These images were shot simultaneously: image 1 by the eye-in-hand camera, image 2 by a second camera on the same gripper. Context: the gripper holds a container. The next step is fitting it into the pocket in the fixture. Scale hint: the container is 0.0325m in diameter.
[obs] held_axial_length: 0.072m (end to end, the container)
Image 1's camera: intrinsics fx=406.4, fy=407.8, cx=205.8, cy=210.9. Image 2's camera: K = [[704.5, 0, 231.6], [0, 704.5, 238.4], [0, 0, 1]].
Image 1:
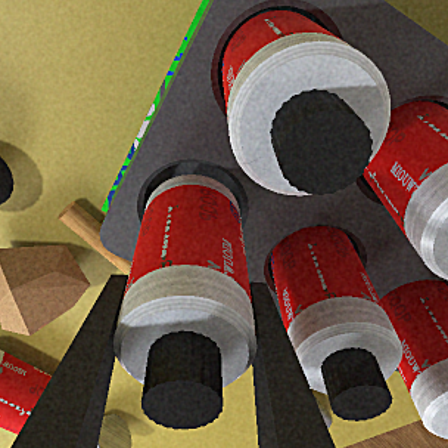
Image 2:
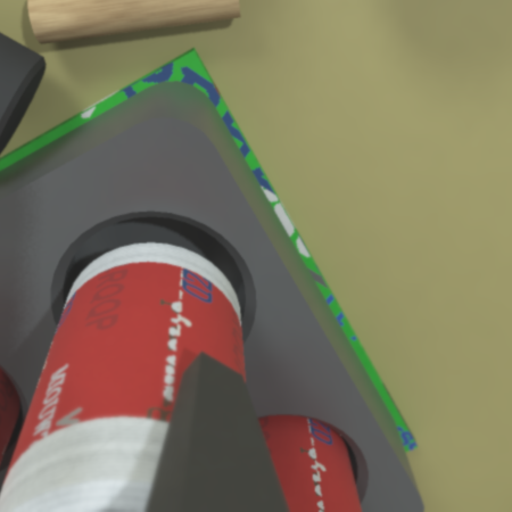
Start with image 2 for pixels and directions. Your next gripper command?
It's lined up and straight, so slide it straight in.
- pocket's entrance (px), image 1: (192, 210)
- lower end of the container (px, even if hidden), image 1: (192, 214)
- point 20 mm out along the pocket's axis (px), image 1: (190, 244)
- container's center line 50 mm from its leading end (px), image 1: (186, 323)
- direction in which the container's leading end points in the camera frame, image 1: [0.00, -0.52, 0.85]
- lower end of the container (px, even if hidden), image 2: (154, 314)
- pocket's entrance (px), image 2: (154, 305)
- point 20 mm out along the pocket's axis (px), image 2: (145, 367)
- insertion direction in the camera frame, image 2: [-0.02, -0.44, 0.90]
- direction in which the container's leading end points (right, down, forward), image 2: [-0.03, -0.45, 0.89]
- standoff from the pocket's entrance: 0.0031 m
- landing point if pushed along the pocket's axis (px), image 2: (155, 306)
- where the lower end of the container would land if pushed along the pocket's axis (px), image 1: (193, 209)

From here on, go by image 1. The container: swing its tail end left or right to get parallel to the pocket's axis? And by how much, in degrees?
0°

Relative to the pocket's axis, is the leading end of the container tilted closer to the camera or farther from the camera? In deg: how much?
farther, 1°
